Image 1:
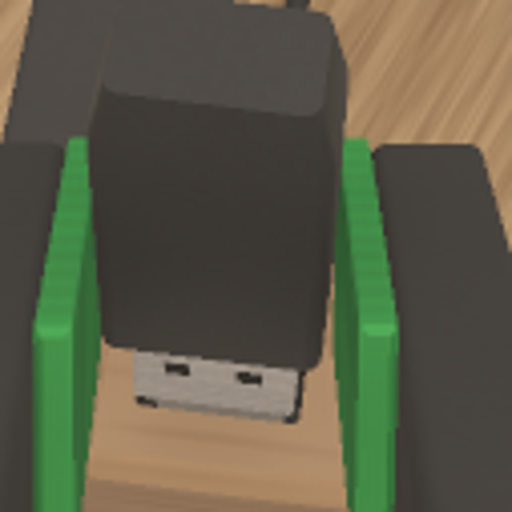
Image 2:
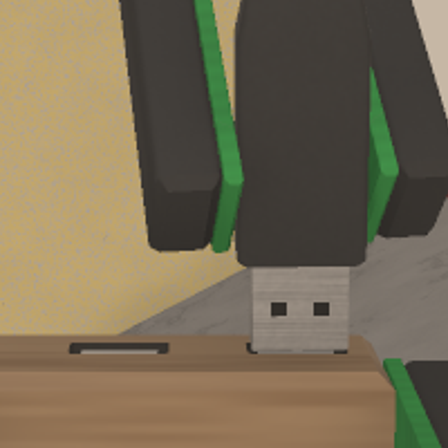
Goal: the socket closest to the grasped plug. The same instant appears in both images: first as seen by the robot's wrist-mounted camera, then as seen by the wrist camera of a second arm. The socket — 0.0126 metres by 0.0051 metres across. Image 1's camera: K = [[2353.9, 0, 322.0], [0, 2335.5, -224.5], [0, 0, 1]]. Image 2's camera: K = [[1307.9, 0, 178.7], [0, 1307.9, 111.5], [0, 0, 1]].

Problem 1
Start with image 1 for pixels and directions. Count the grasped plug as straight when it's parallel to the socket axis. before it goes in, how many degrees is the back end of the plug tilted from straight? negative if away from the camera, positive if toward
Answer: -8°

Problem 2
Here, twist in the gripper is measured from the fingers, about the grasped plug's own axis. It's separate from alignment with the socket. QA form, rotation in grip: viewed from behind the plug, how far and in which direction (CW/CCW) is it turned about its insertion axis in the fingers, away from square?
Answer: 8° CW

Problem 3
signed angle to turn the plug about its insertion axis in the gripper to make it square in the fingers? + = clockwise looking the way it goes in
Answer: -8°

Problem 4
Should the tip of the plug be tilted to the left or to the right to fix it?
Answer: The tip should be tilted to the right.

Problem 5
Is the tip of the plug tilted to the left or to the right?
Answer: The tip is tilted to the left.
